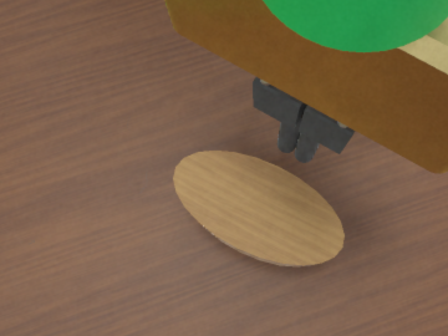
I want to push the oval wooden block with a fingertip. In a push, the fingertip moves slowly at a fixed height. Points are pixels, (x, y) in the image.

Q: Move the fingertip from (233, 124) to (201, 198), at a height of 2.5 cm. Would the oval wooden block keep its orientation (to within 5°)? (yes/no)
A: no
